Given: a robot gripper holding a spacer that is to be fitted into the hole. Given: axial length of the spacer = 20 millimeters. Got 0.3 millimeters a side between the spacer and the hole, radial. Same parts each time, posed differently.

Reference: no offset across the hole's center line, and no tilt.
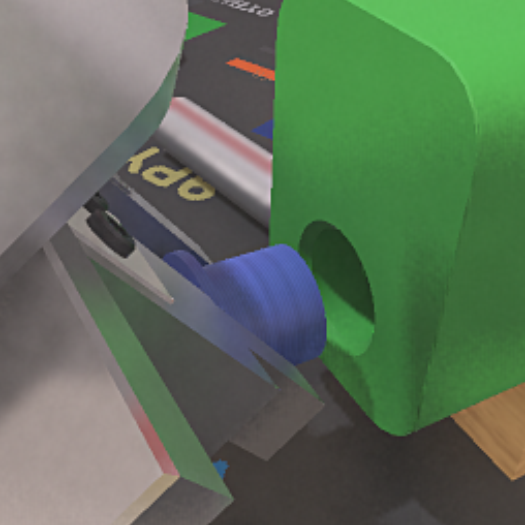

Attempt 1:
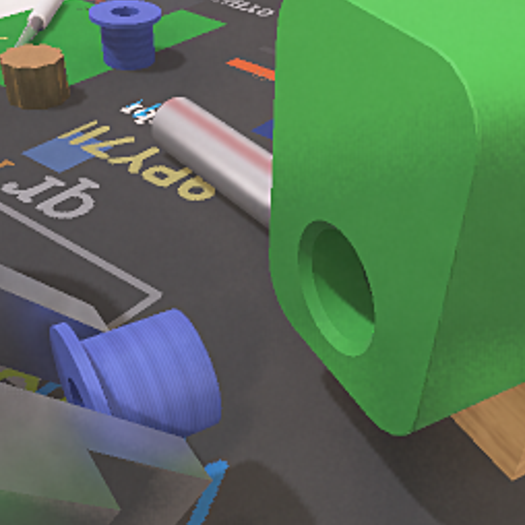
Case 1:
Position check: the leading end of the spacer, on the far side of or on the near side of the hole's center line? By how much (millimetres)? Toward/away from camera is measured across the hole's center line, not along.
4.5 mm to the far side

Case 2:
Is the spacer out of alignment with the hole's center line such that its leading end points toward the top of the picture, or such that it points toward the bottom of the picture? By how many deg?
2° up
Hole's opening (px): [333, 289]
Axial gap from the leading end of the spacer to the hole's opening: 28.8 mm
